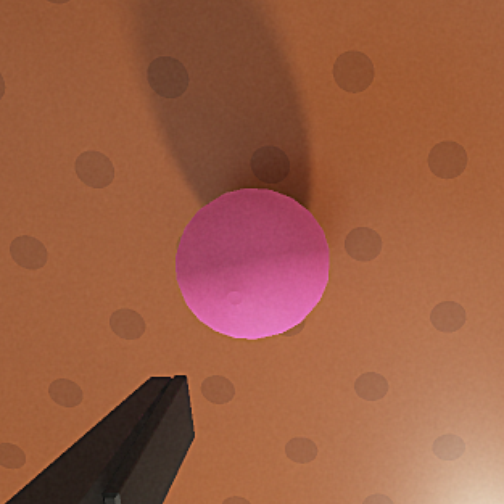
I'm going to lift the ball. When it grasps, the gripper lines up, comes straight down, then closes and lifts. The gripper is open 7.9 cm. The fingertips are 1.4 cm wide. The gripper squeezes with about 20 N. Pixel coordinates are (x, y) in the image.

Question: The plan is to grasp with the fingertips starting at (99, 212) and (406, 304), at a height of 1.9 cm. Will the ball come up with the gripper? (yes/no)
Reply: yes
